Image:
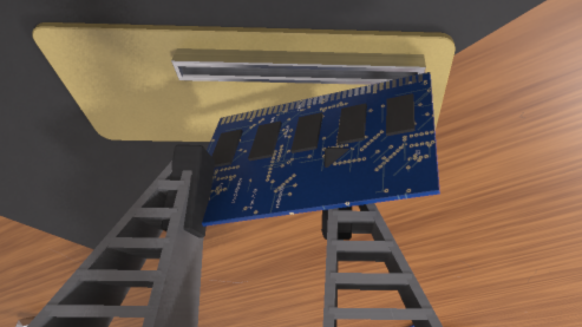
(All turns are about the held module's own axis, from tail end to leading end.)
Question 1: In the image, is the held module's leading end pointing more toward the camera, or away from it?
Away

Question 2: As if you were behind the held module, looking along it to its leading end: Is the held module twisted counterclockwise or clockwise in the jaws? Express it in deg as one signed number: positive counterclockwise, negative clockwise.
19
